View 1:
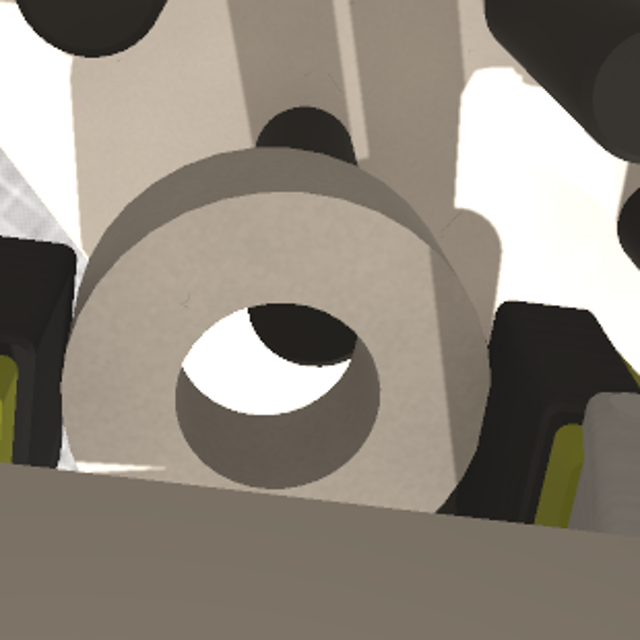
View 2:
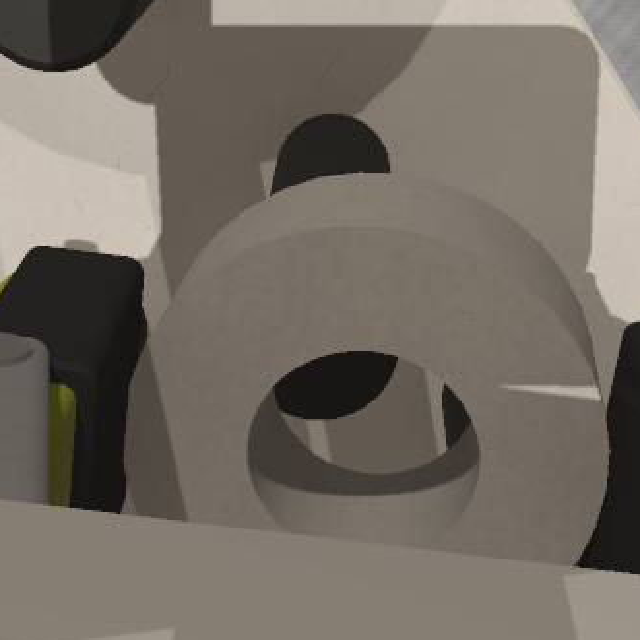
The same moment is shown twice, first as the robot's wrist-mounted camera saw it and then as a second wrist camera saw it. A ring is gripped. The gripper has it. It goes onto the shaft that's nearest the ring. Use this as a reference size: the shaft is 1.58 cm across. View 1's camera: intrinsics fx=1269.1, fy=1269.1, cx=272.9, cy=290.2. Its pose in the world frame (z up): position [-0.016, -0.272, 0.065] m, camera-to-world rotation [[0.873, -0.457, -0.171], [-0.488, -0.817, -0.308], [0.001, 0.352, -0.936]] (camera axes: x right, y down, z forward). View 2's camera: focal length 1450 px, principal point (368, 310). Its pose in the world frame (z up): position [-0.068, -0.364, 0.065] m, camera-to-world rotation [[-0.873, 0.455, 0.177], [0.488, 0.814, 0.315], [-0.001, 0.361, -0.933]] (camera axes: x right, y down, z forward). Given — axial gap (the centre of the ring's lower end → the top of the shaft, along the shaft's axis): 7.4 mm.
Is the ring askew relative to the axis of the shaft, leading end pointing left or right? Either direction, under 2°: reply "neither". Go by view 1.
Left

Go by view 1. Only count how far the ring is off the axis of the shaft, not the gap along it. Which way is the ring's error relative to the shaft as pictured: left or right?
Left

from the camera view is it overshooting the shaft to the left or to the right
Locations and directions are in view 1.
to the left
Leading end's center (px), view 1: (266, 332)
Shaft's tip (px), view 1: (318, 305)
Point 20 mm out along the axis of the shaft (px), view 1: (325, 381)
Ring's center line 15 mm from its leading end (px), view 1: (277, 394)
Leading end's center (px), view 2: (376, 381)
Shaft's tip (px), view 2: (317, 351)
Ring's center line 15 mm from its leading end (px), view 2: (363, 453)
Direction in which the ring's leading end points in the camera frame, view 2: [0.07, -0.35, 0.93]
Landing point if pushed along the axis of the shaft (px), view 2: (375, 350)
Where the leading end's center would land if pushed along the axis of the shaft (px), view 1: (266, 306)
